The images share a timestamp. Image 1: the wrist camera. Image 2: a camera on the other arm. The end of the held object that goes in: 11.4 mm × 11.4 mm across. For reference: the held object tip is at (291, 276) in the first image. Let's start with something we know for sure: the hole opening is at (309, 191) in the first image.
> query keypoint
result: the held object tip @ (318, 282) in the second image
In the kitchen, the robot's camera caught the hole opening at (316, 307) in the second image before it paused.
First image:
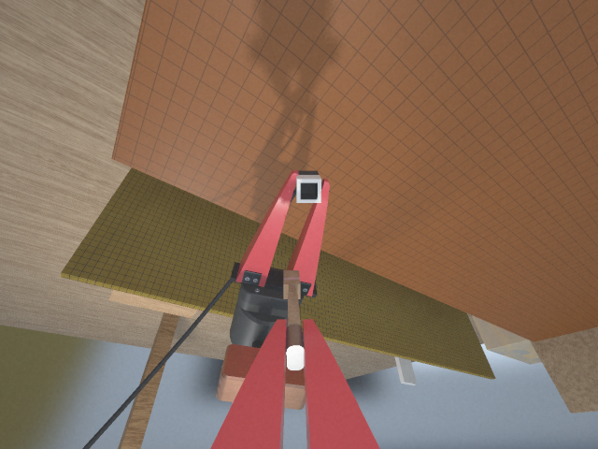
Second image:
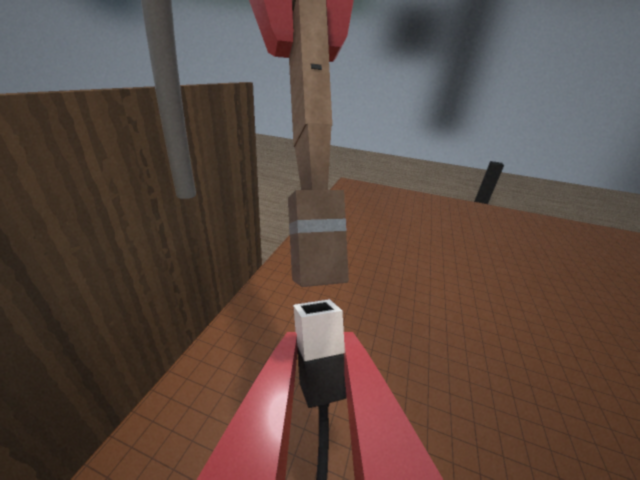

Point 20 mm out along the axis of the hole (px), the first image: (310, 197)
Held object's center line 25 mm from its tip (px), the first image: (292, 294)
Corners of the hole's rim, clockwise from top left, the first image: (301, 183), (317, 183), (316, 199), (300, 199)
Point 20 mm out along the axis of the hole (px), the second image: (313, 265)
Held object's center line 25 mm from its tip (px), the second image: (313, 181)
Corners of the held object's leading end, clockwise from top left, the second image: (293, 281), (332, 277), (347, 282), (301, 287)
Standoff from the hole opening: 0.027 m
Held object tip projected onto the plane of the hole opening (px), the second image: (325, 384)
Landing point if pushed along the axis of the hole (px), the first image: (291, 260)
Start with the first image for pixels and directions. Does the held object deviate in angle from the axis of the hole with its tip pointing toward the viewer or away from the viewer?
Away
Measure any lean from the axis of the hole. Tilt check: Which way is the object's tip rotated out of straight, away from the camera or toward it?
The tip is rotated 5° away from the camera.
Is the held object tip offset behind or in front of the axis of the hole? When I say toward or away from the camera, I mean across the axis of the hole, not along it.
Behind
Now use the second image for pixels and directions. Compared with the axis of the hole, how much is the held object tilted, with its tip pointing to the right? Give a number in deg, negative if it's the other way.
-1
